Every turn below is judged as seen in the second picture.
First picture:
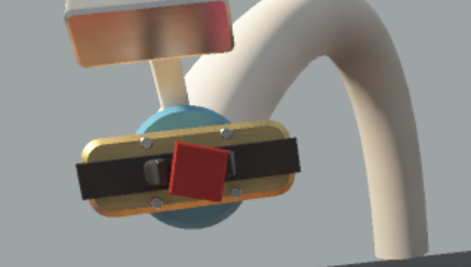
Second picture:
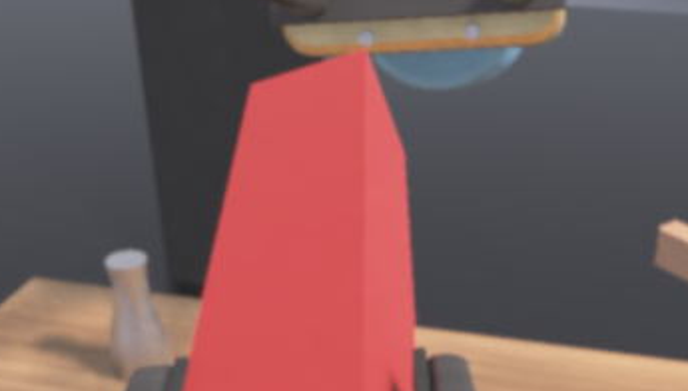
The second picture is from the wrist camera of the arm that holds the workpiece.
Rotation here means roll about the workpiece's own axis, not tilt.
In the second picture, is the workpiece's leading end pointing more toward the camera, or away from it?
away

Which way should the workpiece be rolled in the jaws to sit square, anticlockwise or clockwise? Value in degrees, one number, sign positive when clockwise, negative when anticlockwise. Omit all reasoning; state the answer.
17
